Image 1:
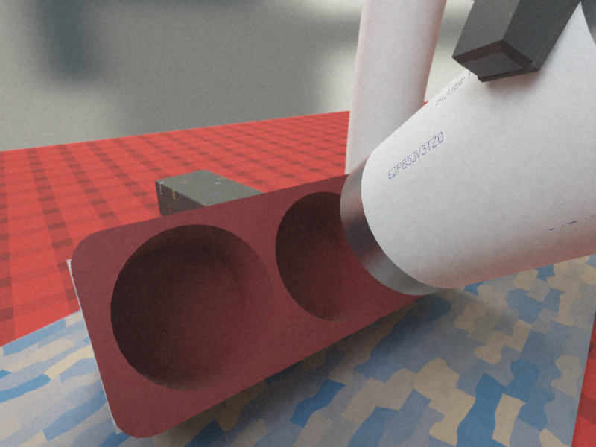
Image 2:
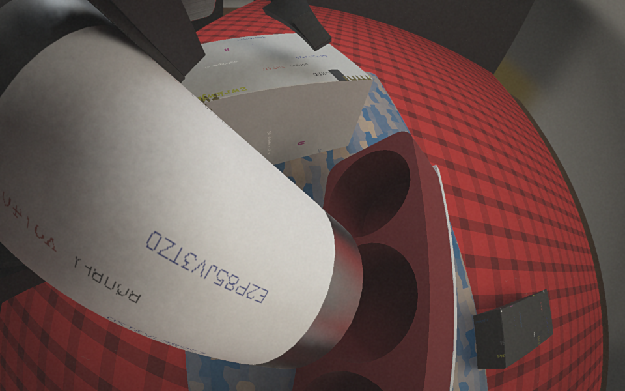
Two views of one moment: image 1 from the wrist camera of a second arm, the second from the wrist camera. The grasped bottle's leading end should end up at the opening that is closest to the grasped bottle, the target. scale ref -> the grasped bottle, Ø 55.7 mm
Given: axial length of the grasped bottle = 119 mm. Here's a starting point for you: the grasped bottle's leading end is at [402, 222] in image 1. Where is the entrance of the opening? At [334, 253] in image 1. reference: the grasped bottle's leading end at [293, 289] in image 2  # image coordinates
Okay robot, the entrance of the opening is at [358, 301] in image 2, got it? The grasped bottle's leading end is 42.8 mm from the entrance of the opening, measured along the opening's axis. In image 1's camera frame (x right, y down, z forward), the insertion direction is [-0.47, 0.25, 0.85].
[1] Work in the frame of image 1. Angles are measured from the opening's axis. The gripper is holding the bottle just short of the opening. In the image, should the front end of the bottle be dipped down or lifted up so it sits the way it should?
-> up
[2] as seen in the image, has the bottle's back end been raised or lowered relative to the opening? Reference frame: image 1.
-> it's been raised.
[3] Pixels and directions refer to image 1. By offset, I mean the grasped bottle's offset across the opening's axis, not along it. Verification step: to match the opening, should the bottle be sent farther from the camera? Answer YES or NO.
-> NO
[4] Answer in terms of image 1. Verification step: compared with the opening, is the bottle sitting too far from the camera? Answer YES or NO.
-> YES
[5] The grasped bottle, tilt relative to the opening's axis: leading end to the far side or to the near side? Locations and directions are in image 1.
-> Far side
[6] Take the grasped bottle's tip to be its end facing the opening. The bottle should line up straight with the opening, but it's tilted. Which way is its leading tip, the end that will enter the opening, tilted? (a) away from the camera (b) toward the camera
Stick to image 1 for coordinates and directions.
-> a
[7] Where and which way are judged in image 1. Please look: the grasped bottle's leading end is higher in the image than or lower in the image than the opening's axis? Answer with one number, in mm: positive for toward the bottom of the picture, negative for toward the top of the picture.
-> -3
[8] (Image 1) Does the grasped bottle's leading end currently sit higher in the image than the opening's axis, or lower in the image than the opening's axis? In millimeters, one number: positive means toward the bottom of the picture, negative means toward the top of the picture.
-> -3
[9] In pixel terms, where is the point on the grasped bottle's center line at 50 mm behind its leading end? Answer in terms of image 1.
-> [517, 161]
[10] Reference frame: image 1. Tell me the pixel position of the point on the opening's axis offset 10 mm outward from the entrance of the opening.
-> [347, 249]
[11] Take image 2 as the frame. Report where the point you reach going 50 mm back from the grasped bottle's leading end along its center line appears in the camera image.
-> [158, 215]
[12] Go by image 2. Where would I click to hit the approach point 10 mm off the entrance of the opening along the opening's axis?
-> [345, 297]
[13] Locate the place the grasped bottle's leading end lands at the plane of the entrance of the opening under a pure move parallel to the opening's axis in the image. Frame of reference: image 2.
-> [363, 309]
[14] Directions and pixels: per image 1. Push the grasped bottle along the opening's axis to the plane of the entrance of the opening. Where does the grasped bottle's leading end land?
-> [339, 244]
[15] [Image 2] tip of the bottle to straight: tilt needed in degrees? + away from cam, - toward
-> -5°
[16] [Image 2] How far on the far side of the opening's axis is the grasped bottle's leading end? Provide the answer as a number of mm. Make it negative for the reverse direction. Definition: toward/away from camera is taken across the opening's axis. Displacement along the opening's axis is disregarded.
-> -4
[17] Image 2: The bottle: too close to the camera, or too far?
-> Too close
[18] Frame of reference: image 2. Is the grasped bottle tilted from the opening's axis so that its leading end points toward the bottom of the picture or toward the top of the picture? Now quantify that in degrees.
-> Down, 4°
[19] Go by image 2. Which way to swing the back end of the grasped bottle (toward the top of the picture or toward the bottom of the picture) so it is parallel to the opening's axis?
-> Down
